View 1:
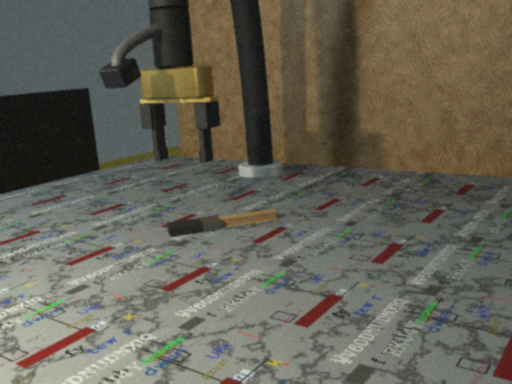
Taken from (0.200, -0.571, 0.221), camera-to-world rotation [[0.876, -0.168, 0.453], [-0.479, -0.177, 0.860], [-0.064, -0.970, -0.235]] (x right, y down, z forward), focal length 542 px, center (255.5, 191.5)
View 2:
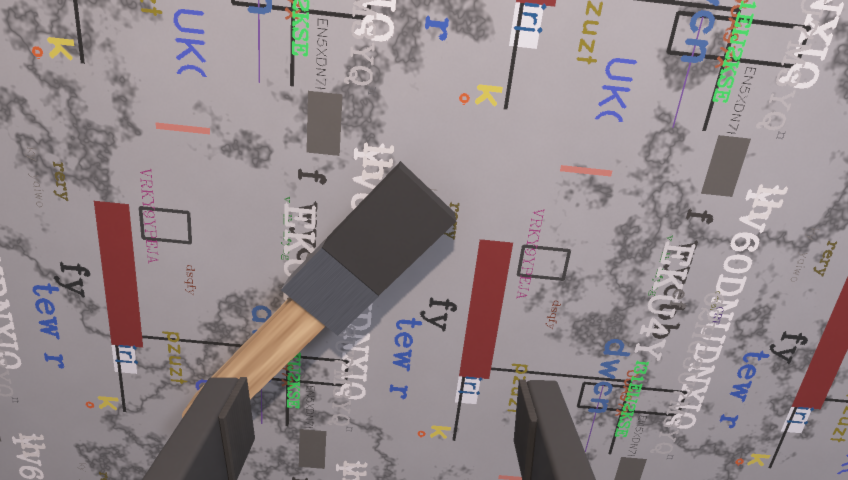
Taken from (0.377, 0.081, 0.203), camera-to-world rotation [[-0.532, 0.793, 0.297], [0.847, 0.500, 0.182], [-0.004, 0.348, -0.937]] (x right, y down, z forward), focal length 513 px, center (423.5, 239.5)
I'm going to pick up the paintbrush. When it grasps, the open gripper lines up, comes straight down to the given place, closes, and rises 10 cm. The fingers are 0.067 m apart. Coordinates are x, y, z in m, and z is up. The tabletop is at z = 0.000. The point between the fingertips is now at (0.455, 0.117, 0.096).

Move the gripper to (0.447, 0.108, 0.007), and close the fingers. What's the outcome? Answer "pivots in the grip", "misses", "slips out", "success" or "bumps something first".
bumps something first

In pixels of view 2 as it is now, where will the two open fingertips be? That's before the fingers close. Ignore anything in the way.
(308, 240) and (472, 242)

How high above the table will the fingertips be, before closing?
0.007 m
